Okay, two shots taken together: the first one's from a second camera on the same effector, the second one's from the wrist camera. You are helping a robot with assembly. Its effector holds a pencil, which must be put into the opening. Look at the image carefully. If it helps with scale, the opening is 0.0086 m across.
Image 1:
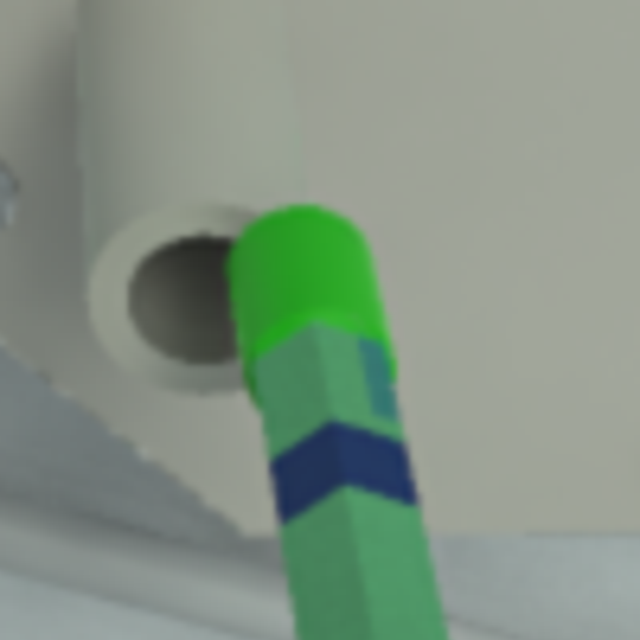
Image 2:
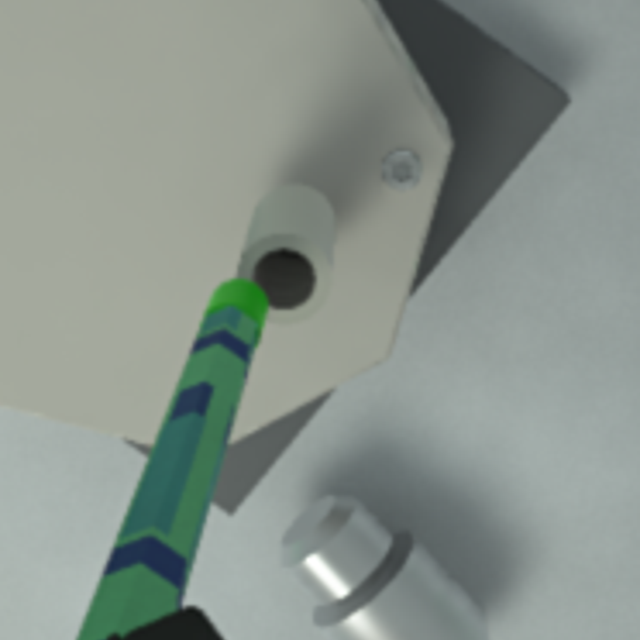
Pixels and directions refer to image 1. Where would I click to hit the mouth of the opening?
[205, 301]

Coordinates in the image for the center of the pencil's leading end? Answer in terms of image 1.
[299, 259]

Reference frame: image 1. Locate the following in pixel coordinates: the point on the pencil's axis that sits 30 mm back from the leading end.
[363, 596]

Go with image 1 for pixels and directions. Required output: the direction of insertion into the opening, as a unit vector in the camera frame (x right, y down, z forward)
[-0.18, -0.72, 0.67]

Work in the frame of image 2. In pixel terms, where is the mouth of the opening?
[283, 279]

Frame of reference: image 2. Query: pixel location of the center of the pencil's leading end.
[239, 304]

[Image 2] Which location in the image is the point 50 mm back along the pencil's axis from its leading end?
[188, 453]

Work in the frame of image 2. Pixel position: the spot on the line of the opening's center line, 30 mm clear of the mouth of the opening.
[271, 349]

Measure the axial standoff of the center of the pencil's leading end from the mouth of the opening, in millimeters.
2.1 mm

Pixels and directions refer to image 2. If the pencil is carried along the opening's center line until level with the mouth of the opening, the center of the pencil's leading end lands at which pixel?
[240, 299]

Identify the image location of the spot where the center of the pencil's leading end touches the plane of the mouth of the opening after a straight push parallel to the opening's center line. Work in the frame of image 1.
[296, 237]

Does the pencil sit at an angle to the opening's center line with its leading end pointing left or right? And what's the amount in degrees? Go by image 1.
Left, 2 degrees

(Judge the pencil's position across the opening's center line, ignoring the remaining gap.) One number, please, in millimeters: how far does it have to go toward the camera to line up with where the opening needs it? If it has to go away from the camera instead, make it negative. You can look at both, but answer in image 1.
-3.7 mm

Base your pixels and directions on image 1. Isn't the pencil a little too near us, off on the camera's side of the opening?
Yes
